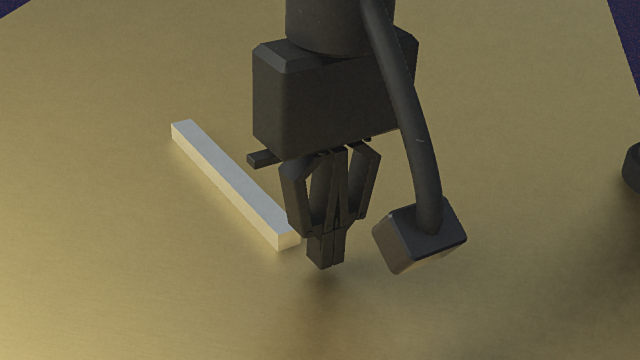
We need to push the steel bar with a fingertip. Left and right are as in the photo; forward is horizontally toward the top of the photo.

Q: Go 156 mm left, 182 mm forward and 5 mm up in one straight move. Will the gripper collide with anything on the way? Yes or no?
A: Yes
